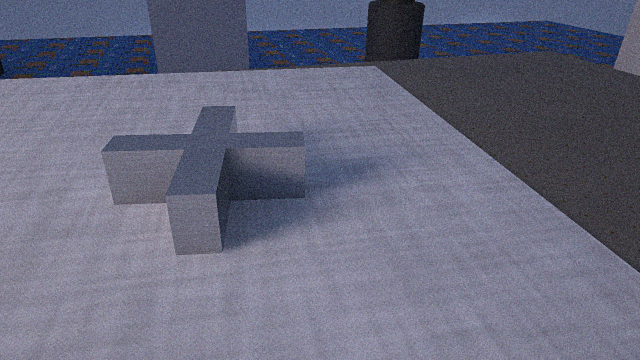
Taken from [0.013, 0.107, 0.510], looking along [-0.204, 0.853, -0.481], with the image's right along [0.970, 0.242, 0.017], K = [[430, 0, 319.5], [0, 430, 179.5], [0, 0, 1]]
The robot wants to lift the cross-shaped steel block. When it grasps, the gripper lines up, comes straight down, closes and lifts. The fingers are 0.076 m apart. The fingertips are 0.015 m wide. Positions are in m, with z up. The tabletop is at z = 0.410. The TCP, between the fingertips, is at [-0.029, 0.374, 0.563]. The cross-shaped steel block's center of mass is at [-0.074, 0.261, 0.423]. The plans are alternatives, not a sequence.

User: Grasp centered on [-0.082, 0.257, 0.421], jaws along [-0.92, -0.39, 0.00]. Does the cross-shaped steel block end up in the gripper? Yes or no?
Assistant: No

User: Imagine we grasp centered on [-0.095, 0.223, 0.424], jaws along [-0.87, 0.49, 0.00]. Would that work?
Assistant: No

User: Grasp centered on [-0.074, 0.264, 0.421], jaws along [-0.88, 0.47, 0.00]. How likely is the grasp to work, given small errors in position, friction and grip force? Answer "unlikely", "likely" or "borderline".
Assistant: likely
